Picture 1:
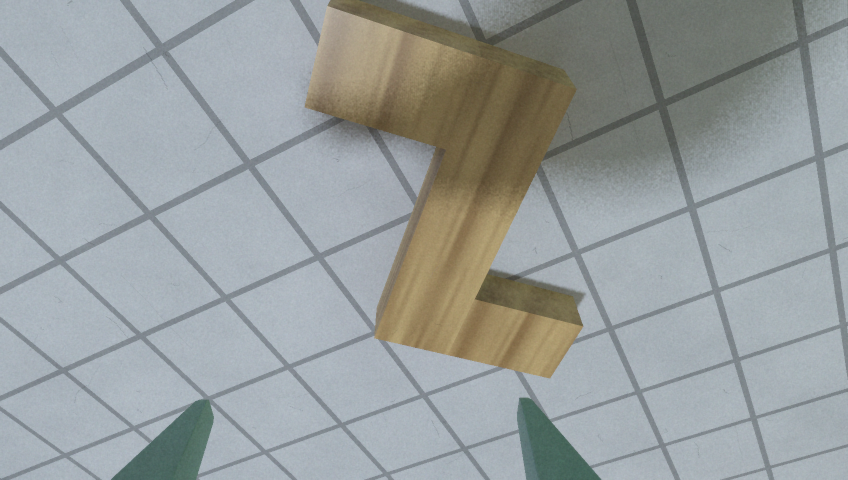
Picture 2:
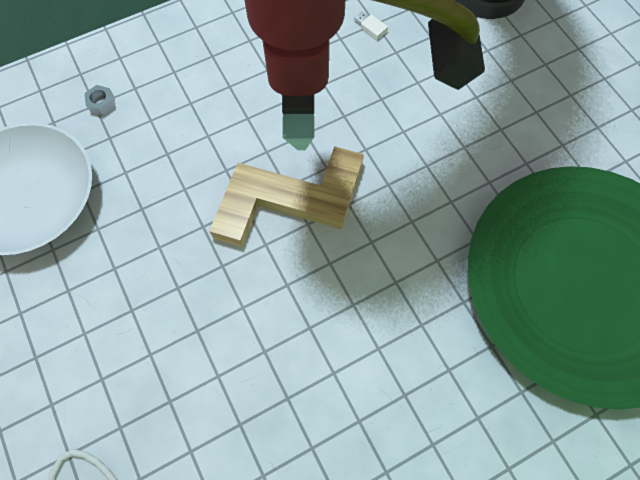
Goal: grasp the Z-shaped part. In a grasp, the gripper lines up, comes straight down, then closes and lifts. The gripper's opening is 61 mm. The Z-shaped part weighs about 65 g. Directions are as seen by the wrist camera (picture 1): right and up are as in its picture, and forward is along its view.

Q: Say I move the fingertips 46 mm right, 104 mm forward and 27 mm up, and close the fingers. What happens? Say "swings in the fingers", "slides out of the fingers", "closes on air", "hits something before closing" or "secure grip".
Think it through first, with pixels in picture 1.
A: Open fingertips: (435, 258) and (596, 257)
Their height above the table: 4 mm
Way in: a finger hits the Z-shaped part at (431, 274).
Answer: hits something before closing
